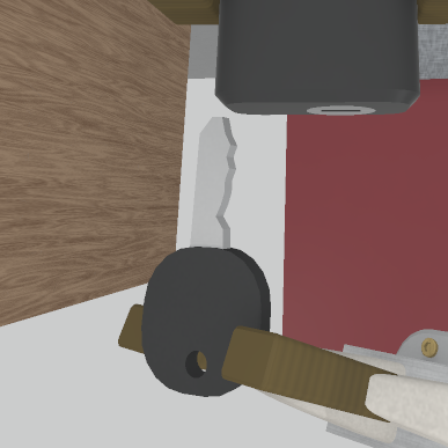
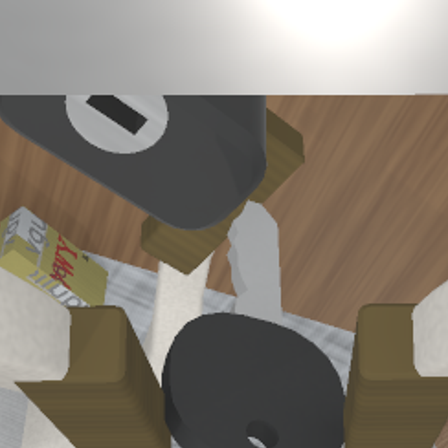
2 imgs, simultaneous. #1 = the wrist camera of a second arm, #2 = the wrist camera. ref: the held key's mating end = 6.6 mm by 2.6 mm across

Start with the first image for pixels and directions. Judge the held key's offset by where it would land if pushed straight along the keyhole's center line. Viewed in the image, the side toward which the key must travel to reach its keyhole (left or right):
Right

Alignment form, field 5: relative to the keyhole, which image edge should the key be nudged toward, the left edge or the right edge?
Right edge
